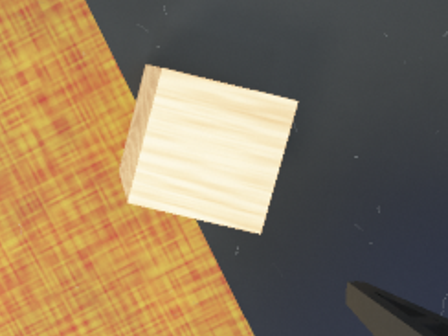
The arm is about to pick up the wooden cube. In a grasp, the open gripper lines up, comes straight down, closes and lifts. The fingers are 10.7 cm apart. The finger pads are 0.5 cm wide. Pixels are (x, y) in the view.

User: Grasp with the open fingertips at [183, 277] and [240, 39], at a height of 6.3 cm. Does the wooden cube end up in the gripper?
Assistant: No
